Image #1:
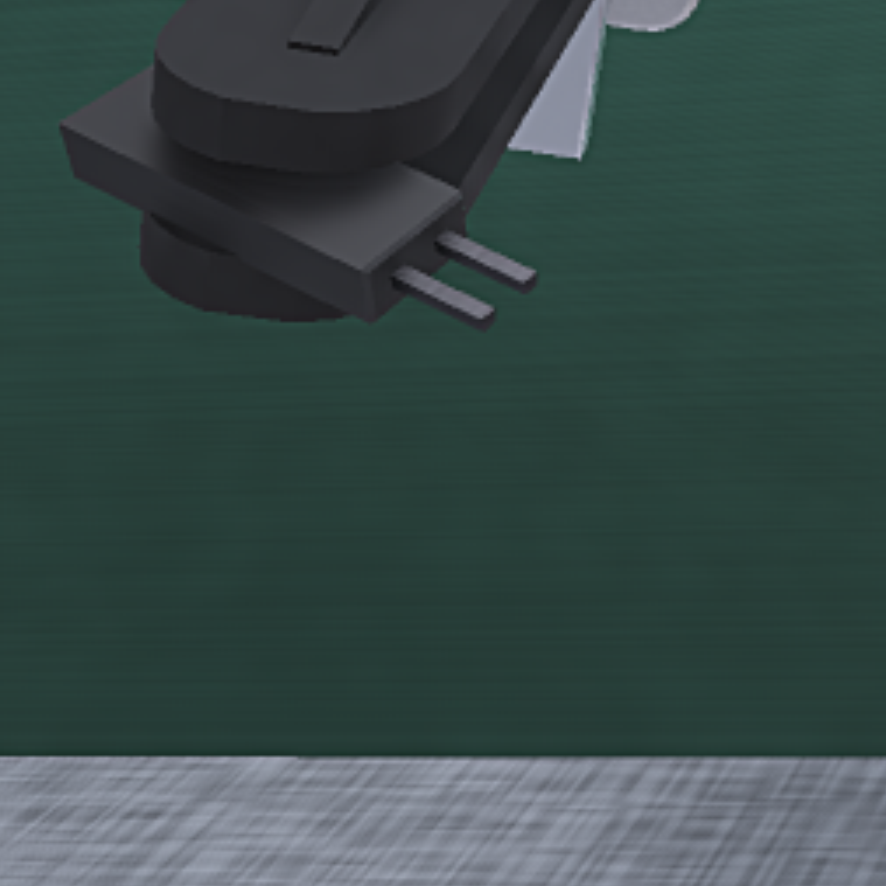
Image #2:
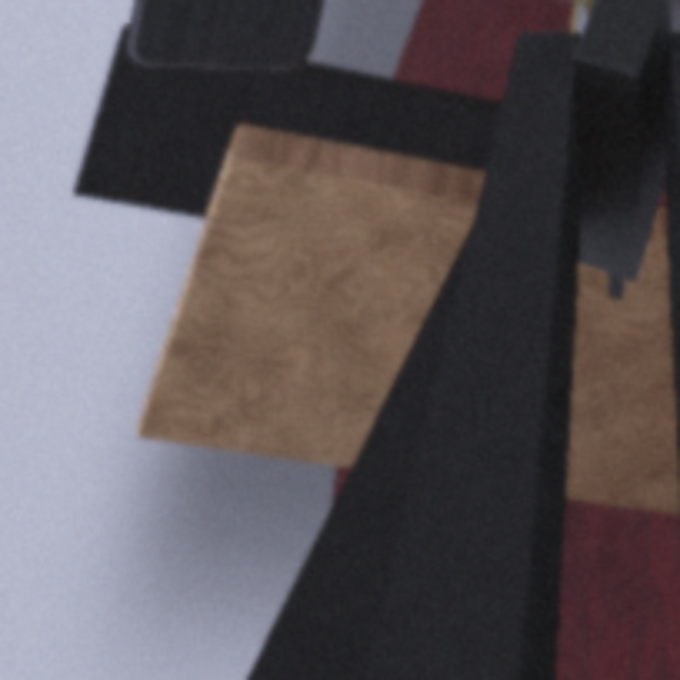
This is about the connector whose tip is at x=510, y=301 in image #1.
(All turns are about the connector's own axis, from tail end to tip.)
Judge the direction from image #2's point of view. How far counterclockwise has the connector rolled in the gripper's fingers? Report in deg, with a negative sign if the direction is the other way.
-18

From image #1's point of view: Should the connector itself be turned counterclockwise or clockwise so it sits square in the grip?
Clockwise

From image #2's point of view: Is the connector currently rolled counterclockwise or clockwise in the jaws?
Clockwise

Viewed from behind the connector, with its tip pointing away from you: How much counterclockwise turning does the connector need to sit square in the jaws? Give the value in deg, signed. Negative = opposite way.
18
